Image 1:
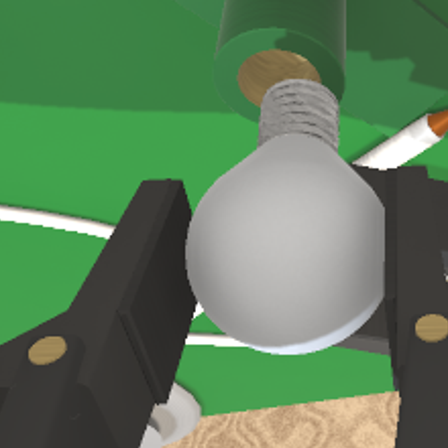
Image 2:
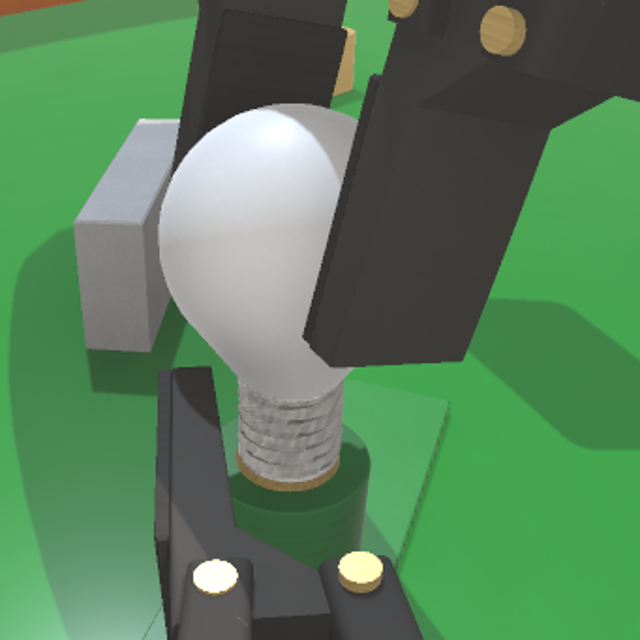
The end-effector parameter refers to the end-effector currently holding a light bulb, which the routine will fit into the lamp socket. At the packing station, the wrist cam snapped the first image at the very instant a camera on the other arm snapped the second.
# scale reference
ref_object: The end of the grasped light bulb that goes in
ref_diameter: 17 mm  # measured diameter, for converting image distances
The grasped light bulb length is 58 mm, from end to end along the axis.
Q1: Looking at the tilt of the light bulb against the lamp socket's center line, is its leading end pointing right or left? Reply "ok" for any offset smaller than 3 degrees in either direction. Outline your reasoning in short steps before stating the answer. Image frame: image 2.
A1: Leading end at (289, 450)
50 mm back along its center line: (293, 164)
If it were straight, that would be at (300, 163)
The difference has a component of 6.8 px left
At about 7.42 px/mm, that's 6.8 / 7.42 = 0.9 mm
Its rear end leans asin(0.9 / 50) = 1° that way, so its leading end points right
Final answer: ok

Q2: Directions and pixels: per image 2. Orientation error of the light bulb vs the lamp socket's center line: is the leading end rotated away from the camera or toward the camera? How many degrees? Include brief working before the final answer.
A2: If it were straight, the light bulb would be seen about 51° from end-on
It's seen about 50° from end-on
Its rear end leans 51 - 50 = 1° toward the camera, so its leading end points away from the camera
Final answer: Away, 1 degree

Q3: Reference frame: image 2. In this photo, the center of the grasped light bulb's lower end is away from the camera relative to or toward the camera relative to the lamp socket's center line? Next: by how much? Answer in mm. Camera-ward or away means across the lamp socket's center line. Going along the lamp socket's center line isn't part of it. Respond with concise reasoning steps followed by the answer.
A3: Image 2: leading end at (289, 450), lamp socket at (287, 456)
Image 1: leading end at (300, 105), lamp socket at (279, 82)
Let g be the gap along the axis, d the offset away from image 2's camera, and s the offset to the right in image 2
s ≈ 0.3 mm
In image 2 it looks 1.0 mm out along the axis: 0.77 g + 0.64 d = 1.0
In image 1 it looks 4.9 mm across the axis (right is positive): -0.96 d + 0.27 s = 4.9
Solving: g = 5.5 mm, d = -5.0 mm
Final answer: Toward, 5.0 mm

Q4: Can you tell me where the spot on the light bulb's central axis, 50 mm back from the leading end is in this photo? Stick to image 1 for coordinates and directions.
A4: (289, 303)

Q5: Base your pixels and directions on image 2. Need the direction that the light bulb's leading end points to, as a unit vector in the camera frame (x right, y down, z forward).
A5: [0.02, 0.78, 0.63]

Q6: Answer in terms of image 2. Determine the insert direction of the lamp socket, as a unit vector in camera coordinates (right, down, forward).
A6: [0.00, 0.79, 0.62]

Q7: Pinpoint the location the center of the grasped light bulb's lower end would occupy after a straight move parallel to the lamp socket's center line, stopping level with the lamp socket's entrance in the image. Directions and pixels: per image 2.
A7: (288, 476)

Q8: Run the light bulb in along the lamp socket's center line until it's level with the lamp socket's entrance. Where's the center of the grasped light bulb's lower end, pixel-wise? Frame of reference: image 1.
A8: (301, 88)

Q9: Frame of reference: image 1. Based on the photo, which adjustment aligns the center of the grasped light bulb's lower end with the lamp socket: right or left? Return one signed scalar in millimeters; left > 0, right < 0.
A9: 4.9
